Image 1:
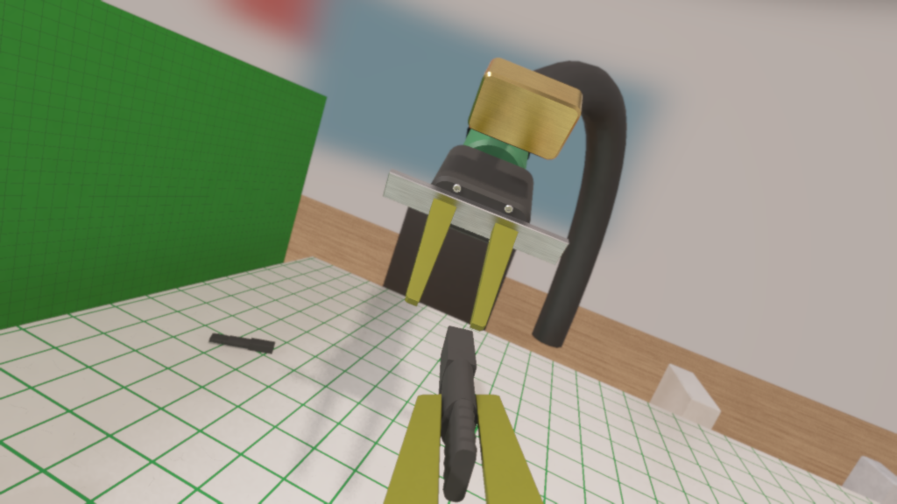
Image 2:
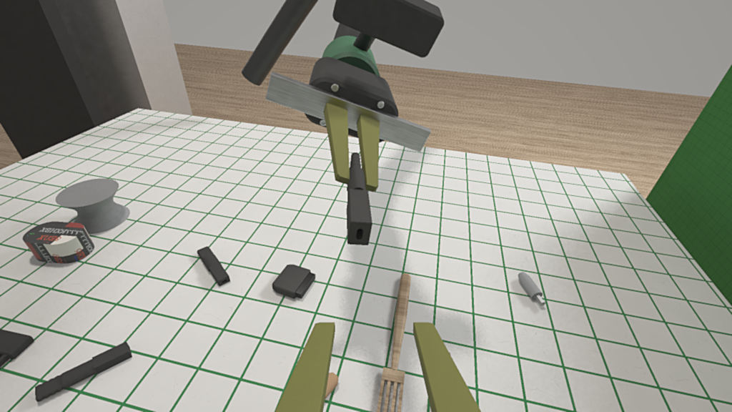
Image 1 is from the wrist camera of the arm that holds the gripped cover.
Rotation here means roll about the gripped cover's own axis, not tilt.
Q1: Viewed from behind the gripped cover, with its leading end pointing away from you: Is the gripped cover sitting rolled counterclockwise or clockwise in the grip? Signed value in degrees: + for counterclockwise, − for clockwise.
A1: -14
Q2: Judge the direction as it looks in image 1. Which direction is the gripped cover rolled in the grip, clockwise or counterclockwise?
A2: clockwise
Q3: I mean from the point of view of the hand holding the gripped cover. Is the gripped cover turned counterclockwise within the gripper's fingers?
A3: no
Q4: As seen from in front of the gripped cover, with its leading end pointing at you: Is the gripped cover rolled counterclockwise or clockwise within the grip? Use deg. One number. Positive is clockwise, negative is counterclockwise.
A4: -14
